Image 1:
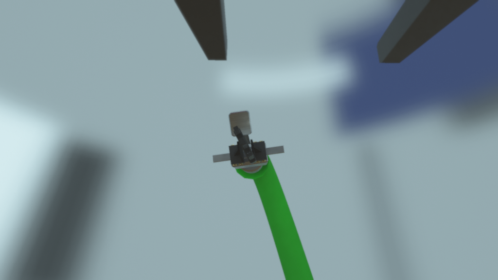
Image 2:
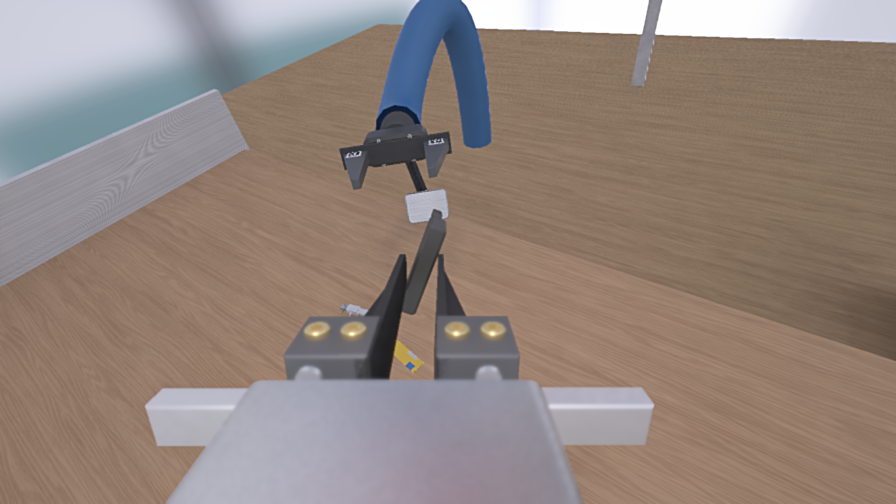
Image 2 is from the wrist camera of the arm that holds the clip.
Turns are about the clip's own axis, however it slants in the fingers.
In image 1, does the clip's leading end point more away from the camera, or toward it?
toward

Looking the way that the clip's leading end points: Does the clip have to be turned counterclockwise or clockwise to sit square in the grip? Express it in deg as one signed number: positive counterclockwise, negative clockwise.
+20
